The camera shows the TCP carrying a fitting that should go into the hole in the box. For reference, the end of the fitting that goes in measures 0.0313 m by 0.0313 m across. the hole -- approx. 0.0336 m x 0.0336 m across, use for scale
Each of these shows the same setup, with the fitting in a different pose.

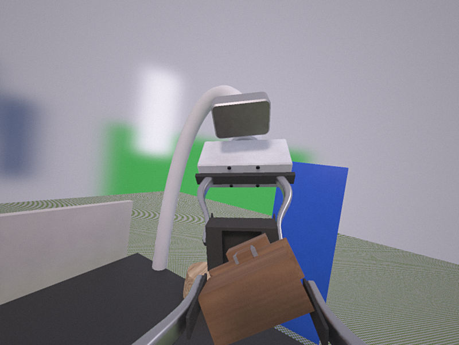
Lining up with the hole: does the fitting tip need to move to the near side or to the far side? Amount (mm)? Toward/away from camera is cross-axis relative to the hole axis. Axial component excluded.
0 mm
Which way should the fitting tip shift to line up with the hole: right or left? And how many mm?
11 mm left
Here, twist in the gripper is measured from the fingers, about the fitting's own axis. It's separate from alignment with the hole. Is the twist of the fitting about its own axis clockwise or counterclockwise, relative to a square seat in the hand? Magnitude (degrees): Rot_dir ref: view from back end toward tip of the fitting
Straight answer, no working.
24.5° counterclockwise
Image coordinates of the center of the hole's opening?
(242, 249)
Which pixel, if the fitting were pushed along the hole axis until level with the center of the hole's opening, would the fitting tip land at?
(255, 251)
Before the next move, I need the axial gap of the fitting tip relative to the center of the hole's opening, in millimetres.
12

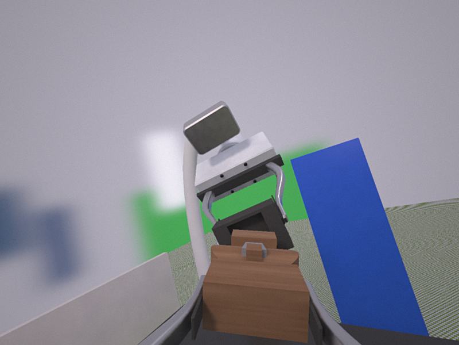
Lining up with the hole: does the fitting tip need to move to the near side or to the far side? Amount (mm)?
2 mm to the near side
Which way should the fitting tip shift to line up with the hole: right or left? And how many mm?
2 mm left
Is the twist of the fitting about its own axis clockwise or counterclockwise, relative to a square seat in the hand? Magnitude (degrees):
2.2° clockwise
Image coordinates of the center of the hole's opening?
(251, 236)
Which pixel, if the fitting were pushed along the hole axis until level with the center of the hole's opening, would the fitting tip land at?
(254, 239)
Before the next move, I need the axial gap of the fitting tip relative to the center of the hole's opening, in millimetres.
19

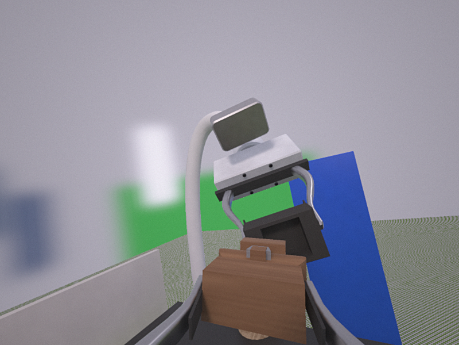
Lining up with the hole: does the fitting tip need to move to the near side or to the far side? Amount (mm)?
3 mm to the near side
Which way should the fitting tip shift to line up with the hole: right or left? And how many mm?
20 mm right
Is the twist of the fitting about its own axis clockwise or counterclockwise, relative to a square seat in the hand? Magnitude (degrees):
0.8° clockwise
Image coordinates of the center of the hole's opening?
(286, 241)
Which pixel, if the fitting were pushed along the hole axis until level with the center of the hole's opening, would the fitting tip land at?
(263, 250)
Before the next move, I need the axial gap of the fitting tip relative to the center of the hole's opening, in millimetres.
15
